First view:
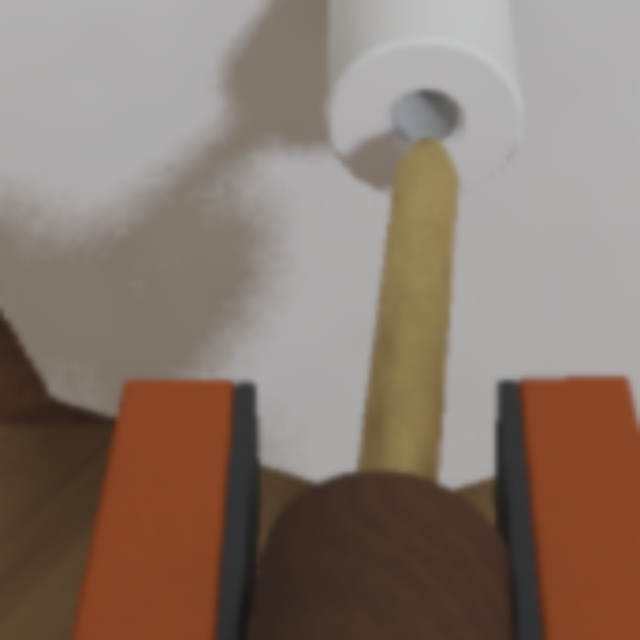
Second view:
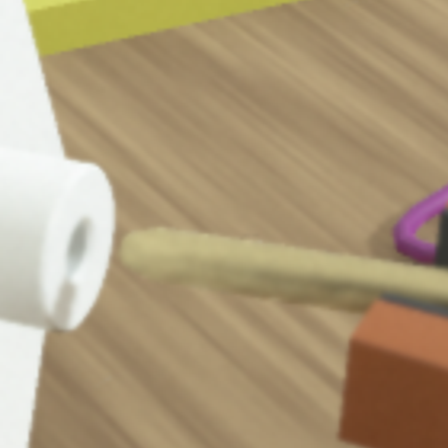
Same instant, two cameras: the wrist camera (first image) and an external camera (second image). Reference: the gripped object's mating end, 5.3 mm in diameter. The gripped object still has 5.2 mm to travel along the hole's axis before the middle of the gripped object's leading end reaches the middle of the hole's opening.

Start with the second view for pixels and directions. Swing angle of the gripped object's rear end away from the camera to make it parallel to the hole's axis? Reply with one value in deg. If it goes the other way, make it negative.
8.2
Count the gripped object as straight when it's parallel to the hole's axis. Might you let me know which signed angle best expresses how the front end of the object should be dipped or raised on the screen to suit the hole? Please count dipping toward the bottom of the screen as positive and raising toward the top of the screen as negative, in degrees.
-2.4°
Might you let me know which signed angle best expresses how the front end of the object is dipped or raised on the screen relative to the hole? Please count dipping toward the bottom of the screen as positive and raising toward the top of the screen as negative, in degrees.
+2.4°
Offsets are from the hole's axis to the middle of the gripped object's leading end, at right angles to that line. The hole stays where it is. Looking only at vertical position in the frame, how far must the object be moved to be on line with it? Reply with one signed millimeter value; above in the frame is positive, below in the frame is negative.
-1.0 mm
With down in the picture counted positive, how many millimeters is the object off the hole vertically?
-1.0 mm
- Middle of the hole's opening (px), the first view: (424, 123)
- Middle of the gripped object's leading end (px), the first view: (428, 155)
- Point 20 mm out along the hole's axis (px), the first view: (434, 311)
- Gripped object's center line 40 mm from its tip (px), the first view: (388, 574)
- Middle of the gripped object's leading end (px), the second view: (128, 249)
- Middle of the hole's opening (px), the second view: (80, 250)
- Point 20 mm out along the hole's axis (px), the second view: (271, 290)
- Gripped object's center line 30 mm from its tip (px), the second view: (413, 293)
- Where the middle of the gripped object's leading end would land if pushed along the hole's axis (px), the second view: (80, 240)
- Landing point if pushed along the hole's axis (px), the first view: (426, 112)
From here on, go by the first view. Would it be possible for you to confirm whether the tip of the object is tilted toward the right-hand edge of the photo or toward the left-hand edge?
It is tilted toward the right-hand edge.
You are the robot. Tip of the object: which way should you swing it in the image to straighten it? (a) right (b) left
b
